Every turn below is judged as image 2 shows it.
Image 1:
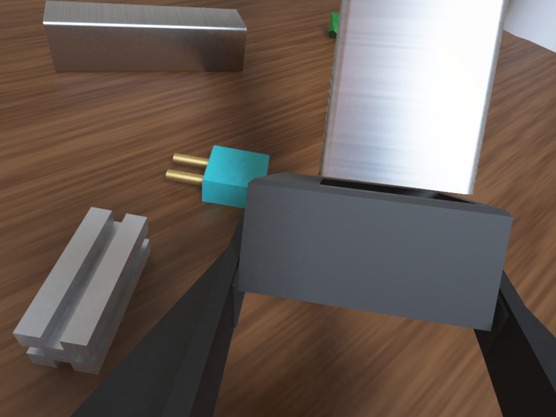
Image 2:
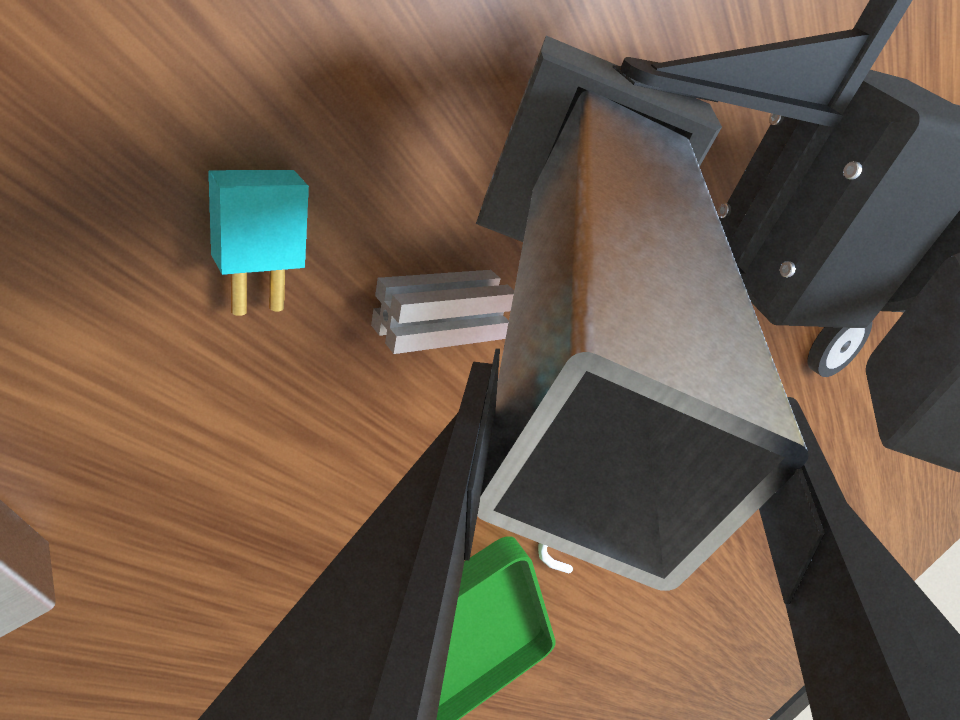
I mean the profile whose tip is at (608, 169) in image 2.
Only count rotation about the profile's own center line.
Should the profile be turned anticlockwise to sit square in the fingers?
Yes
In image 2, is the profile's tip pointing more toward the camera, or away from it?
Away
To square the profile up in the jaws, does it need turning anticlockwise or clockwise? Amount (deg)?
21° anticlockwise
